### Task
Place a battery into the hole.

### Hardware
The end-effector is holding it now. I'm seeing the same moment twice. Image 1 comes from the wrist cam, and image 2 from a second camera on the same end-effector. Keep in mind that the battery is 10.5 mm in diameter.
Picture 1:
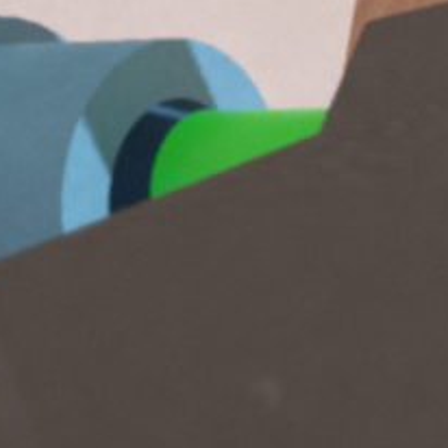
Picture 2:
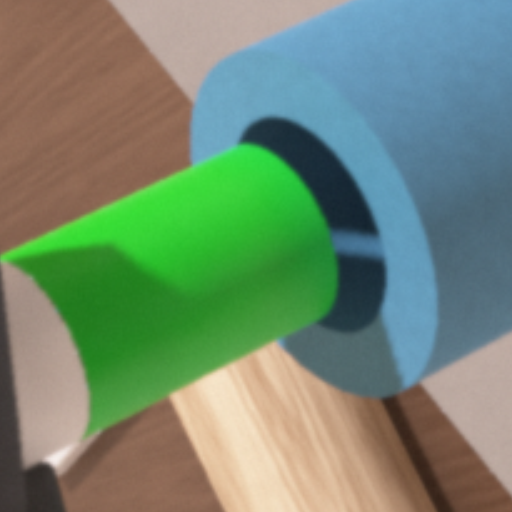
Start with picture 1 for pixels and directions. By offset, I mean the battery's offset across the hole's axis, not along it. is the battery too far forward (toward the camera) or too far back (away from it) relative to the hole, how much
too far back, 1 mm
